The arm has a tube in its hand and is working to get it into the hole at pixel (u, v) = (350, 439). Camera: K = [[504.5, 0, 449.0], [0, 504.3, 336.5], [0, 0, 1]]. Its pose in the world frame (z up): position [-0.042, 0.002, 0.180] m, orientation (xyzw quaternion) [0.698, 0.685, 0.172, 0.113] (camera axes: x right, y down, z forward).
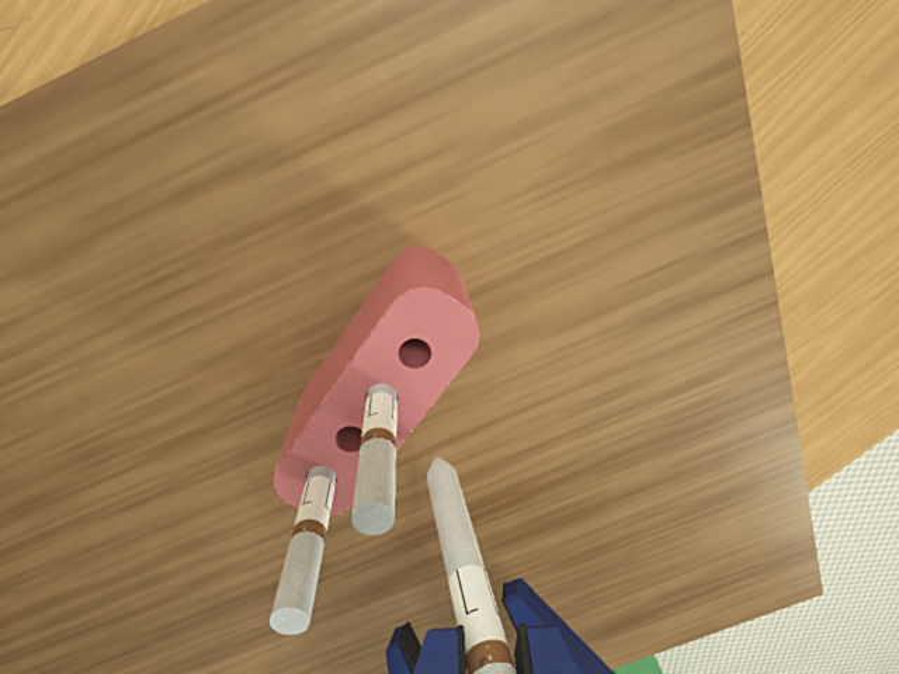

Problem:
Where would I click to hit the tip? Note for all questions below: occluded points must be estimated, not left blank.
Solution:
(437, 459)
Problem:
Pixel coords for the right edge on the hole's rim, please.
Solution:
(366, 439)
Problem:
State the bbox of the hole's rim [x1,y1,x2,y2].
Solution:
[335, 426, 366, 452]
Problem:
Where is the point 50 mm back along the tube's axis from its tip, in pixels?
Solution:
(472, 598)
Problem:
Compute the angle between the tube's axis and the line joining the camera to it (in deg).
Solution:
38°
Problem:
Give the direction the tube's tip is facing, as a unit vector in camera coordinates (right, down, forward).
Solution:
[-0.18, -0.39, 0.90]
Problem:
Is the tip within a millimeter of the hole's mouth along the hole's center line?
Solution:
no
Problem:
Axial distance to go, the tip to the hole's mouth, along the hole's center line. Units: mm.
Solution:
3.4 mm
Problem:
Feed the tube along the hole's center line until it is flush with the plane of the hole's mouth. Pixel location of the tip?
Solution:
(436, 452)
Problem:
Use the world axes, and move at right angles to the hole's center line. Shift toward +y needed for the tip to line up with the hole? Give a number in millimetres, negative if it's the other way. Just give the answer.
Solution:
-26.2
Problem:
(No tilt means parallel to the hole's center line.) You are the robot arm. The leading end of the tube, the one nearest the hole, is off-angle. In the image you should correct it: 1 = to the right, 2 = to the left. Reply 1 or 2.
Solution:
1
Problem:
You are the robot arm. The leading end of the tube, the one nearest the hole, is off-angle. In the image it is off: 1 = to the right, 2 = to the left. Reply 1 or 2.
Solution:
2
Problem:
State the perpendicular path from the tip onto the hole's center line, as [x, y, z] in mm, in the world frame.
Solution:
[-6.6, -26.2, 0.0]
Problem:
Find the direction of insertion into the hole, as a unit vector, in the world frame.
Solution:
[0.00, 0.00, -1.00]
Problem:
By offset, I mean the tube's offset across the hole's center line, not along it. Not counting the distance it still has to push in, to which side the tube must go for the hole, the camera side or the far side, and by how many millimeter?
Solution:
To the camera side, 5.0 mm.
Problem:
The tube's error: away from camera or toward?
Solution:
Away from the camera.
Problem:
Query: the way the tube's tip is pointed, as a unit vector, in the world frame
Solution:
[0.00, -0.09, -1.00]
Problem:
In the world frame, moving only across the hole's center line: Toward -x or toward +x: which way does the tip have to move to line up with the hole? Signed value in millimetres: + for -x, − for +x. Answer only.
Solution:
6.6
